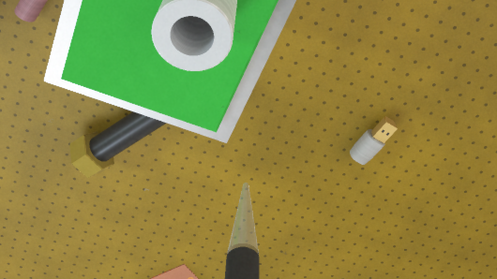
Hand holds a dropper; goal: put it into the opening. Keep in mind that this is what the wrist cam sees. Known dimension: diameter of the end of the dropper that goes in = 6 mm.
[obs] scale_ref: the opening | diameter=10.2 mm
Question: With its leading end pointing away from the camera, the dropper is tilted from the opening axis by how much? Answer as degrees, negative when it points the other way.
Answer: 0
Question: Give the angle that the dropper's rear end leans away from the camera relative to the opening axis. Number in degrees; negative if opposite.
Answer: 0
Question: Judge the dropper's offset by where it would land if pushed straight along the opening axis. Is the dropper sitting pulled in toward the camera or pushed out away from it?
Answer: Pushed out away from the camera, 24.4 mm.
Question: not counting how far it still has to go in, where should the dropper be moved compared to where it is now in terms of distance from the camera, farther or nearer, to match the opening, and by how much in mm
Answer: nearer, 24.4 mm
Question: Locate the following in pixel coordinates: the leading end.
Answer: [245, 184]
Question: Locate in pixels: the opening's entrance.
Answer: [192, 36]
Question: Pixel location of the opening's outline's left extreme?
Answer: [170, 33]
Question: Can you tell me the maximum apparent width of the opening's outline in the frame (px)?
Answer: 44 px
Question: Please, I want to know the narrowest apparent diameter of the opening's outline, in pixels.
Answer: 39 px
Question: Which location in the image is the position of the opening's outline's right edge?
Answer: [214, 39]
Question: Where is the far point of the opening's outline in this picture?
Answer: [190, 55]
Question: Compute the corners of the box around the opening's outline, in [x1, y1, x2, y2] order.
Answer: [170, 16, 214, 55]
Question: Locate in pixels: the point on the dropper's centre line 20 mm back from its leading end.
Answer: [242, 256]
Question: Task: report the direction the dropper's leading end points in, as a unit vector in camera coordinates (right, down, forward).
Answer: [0.01, -0.49, 0.87]
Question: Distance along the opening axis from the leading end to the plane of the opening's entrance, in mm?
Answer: 20.5 mm
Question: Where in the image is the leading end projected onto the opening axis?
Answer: [179, 80]
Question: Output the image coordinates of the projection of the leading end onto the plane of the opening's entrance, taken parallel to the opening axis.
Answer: [248, 130]
